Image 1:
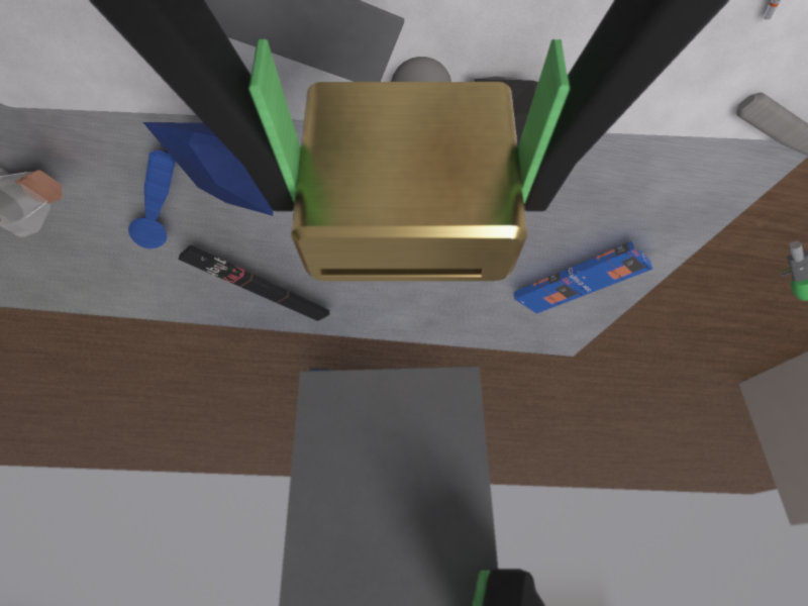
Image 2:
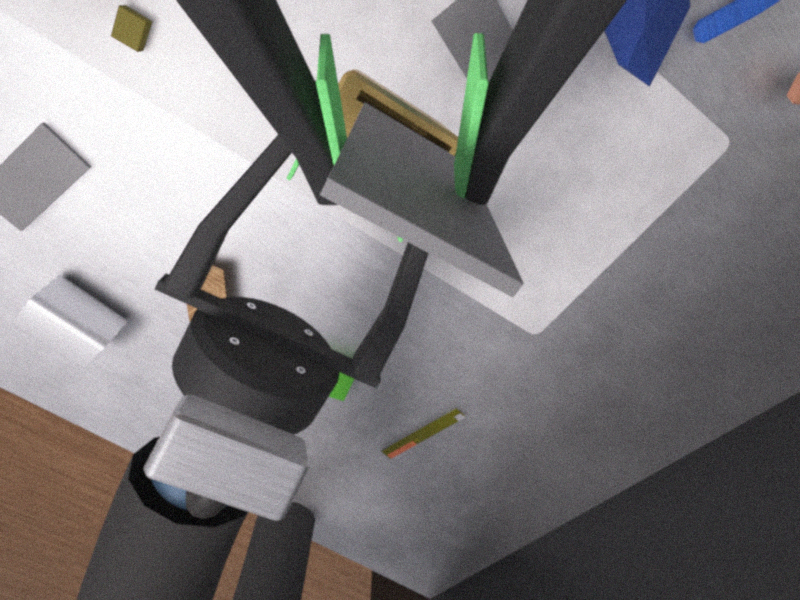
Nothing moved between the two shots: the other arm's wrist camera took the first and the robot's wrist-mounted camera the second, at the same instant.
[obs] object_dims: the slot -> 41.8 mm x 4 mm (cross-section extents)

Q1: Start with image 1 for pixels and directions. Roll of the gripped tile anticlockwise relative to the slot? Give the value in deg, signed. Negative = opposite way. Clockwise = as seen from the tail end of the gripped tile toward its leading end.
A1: 1

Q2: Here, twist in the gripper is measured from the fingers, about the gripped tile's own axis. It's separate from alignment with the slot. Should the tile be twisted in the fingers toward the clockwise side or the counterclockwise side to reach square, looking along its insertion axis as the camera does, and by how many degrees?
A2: the counterclockwise side, 30 degrees

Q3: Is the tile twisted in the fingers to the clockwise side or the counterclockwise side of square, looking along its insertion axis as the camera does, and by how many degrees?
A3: the clockwise side, 30 degrees

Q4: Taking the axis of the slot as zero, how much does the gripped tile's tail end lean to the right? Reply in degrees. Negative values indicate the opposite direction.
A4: 1

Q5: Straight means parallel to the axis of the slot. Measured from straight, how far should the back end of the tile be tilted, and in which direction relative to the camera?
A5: 5°, away from the camera
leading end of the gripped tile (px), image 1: (389, 371)
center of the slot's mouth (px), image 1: (400, 272)
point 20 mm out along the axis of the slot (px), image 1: (400, 346)
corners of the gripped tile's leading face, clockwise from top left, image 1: (300, 370), (479, 365), (477, 371), (303, 376)
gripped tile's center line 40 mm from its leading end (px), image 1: (390, 565)
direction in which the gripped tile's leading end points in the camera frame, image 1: [-0.02, -0.88, 0.48]
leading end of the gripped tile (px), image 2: (415, 138)
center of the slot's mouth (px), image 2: (405, 124)
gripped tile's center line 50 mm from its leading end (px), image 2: (419, 178)
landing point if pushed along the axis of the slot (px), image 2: (409, 129)
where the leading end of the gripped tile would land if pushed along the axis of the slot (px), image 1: (391, 271)

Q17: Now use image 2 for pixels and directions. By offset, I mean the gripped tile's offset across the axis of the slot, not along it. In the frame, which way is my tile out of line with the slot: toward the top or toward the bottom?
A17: bottom
